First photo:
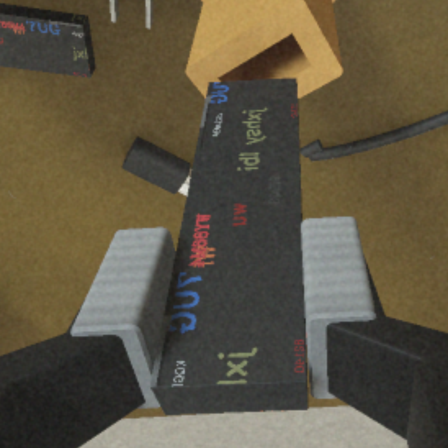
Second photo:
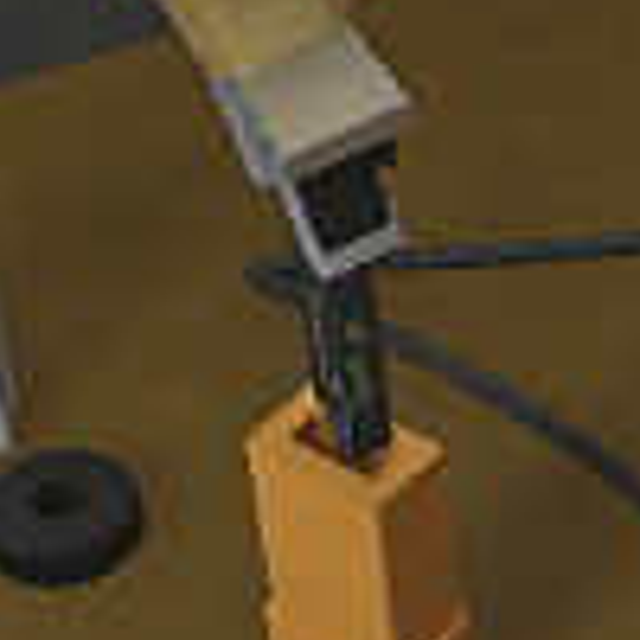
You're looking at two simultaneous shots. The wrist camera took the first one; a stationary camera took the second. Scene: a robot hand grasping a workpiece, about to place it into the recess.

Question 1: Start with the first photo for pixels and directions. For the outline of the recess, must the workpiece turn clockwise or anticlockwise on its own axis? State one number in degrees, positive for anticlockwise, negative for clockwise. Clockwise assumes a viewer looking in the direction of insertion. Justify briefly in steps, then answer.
Across its tip, its midline runs from (211, 98) to (297, 93)
Matched to the recess, that would run from (220, 115) to (291, 74)
So it's rolled about 28° clockwise
Answer: 28

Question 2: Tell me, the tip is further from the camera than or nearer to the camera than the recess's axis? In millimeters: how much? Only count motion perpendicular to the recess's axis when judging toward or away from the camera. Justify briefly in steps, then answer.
The first photo: tip at (254, 95), recess at (264, 71)
The second photo: tip at (353, 420), recess at (343, 444)
Let g be the gap along the axis, d the offset away from the first photo's camera, and s the offset to the right in the first photo
s ≈ -2.0 mm
In the first photo it looks 5.8 mm out along the axis: 0.47 g + 0.88 d + 0.01 s = 5.8
In the second photo it looks 4.6 mm out along the axis: 0.73 g + 0.09 d + 0.67 s = 4.6
Solving: g = 7.8 mm, d = 2.4 mm
Answer: 2.4 mm further

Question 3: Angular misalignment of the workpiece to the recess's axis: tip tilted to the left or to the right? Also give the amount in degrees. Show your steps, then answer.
Tip at (254, 95)
50 mm back along its center line: (244, 239)
If it were straight, that would be at (244, 239)
The difference has a component of 0.0 px to the left
At about 5.43 px/mm, that's 0.0 / 5.43 = 0.0 mm
Its rear end leans asin(0.0 / 50) = 0° that way
Answer: 0 deg

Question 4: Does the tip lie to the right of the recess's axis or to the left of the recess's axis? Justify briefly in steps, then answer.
Tip at (254, 95), recess at (264, 71)
Gap along the axis ≈ 7.9 mm
Pushed straight in, it lands at (255, 79)
Its miss has a component of 7.9 px to the left
Scale that way ≈ 3.88 px/mm
Offset = 7.9 / 3.88 = 2.0 mm
Answer: left

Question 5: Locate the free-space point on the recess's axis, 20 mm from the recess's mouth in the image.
(262, 115)

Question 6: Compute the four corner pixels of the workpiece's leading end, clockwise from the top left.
(208, 82), (296, 77), (298, 108), (214, 113)

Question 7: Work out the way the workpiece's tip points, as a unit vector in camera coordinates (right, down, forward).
[-0.02, -0.74, 0.67]

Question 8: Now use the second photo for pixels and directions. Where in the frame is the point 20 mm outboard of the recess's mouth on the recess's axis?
(333, 371)

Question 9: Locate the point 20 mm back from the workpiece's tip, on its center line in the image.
(343, 345)

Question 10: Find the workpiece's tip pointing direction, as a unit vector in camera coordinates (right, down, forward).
[0.01, 0.69, 0.72]

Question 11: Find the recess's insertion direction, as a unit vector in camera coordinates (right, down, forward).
[0.01, 0.69, 0.72]

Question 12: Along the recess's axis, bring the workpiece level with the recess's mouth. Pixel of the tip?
(357, 448)
